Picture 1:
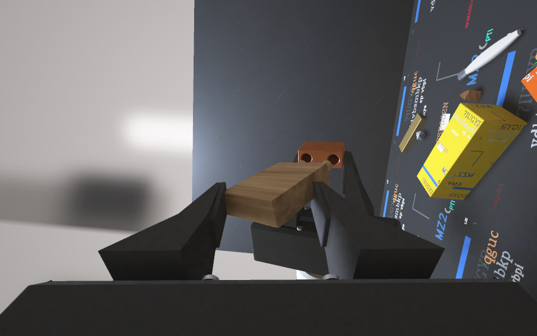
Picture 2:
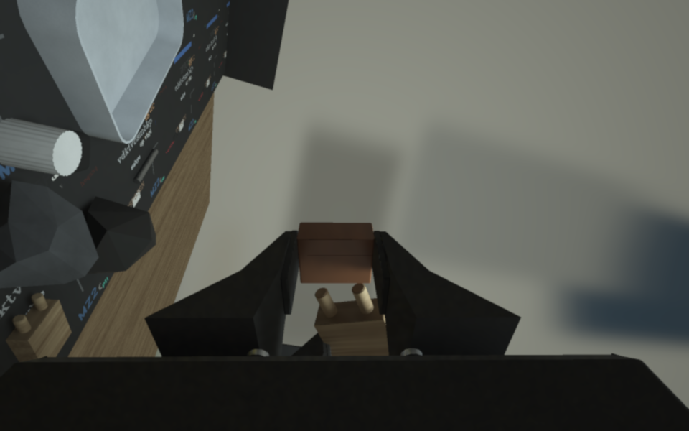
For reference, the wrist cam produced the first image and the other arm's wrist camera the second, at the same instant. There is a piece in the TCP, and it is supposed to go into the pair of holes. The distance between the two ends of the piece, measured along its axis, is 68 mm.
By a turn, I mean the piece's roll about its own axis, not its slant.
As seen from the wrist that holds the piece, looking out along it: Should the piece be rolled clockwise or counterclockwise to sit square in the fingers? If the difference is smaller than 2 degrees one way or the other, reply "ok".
clockwise
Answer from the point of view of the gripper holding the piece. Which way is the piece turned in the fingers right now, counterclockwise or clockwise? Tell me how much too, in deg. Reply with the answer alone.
counterclockwise, 14.4 degrees
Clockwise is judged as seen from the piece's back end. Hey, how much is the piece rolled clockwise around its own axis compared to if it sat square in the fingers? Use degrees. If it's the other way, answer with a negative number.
-14.4
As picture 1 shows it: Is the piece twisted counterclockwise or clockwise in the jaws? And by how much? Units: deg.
counterclockwise, 14.4 degrees
